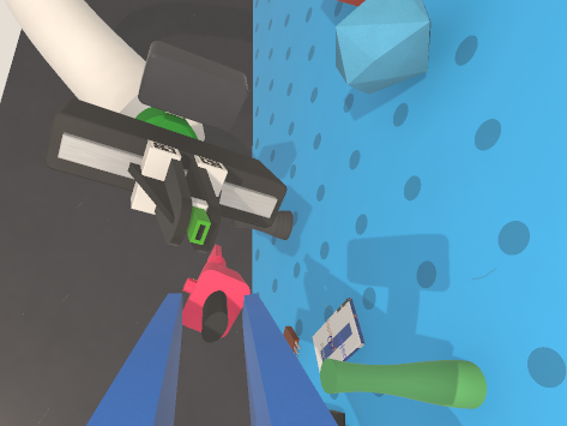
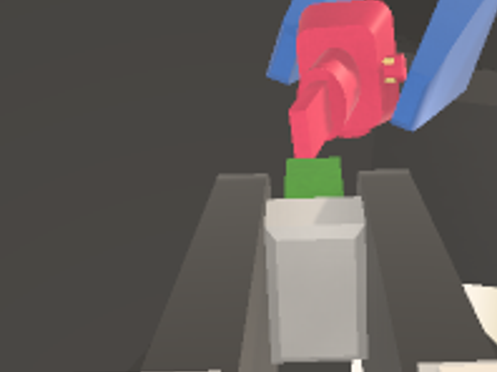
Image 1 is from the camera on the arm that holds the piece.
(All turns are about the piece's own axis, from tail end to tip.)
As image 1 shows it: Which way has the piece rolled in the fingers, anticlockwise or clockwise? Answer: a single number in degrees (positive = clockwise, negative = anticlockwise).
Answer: 25
